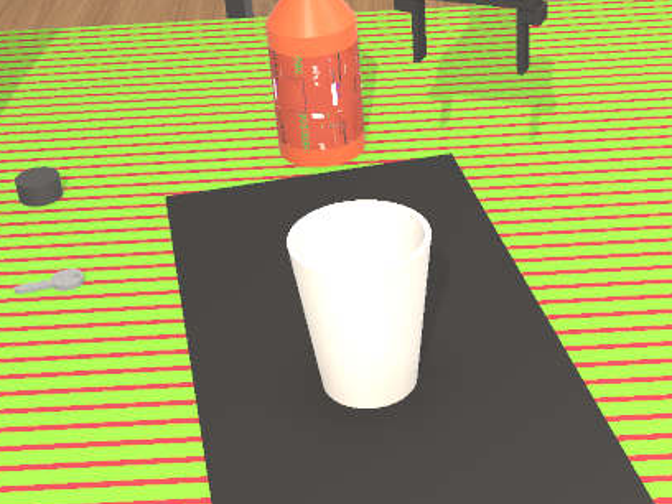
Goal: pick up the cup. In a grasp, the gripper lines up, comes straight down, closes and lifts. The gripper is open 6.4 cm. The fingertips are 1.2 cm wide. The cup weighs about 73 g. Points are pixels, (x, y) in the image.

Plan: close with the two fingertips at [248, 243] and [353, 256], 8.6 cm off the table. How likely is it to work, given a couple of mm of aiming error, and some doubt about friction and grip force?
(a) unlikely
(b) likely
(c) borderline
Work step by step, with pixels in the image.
Way in: clear.
The fingers overlap it by 1.4 cm from their tips.
Width at the pads: 0.4 cm
Once gripped, the pads press on it head-on.
Weight: about 73 g
Center of mass: [365, 313], 3.8 cm horizontally from the middle of where it's gripped
The pads can hold that.
Answer: b
